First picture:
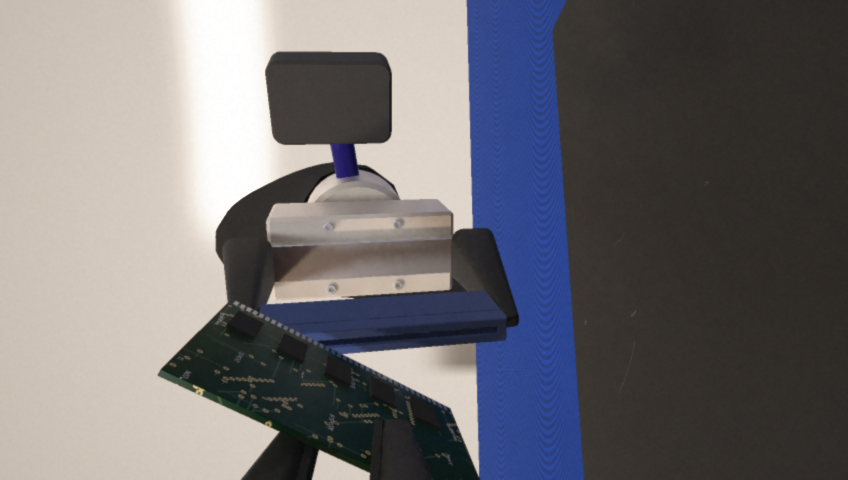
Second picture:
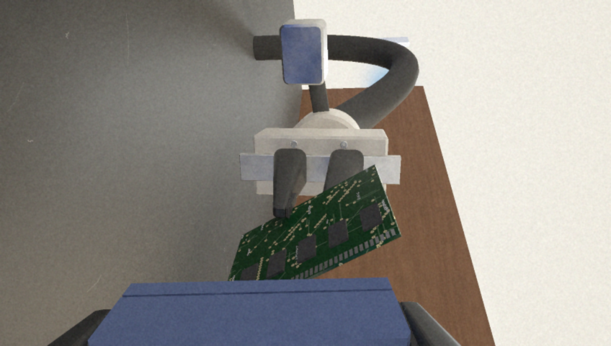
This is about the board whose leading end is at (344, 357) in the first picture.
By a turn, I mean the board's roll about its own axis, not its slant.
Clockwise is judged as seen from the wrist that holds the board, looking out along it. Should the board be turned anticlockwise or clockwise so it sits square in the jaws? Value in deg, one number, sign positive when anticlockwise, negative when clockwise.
+30
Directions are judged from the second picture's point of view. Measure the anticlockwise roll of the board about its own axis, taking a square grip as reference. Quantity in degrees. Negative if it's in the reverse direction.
+30
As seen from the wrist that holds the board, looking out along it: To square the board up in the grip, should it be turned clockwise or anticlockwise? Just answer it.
Anticlockwise
